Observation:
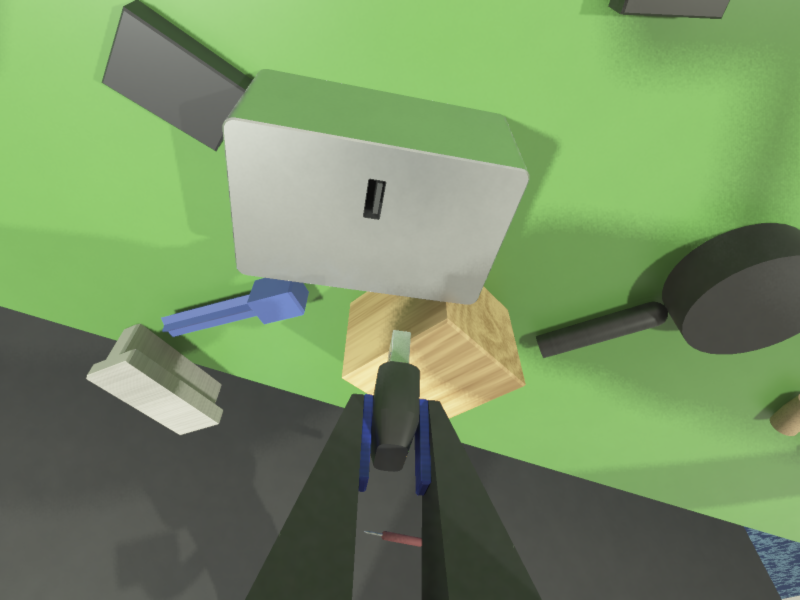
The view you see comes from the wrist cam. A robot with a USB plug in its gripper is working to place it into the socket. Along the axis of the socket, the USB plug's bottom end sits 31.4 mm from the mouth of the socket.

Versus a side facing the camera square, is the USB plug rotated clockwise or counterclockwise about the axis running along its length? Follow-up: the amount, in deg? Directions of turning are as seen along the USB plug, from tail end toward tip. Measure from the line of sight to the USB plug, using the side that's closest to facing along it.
5 degrees clockwise
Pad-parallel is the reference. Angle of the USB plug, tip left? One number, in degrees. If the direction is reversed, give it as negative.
-3
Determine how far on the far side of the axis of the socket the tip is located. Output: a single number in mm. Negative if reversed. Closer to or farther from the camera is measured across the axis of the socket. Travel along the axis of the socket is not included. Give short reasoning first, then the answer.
Tip at (398, 345), socket at (374, 200)
Gap along the axis ≈ 31.4 mm
Pushed straight in, it lands at (399, 266)
Its miss has a component of 65.6 px away from the camera
Scale that way ≈ 2.8 px/mm
Offset = 65.6 / 2.8 = 23.4 mm
Answer: 23.4
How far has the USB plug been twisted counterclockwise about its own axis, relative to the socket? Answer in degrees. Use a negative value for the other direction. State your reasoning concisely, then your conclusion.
Across its tip, its midline runs from (390, 344) to (407, 346)
Matched to the socket, that would run from (390, 344) to (407, 347)
So it's rolled about 2° counterclockwise
Answer: 2
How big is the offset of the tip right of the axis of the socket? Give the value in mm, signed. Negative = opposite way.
7.9
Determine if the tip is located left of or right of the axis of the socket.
Right
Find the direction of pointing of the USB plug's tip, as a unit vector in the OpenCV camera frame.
[0.06, -0.69, 0.72]
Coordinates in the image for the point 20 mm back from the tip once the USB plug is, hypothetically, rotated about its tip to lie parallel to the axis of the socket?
(398, 414)
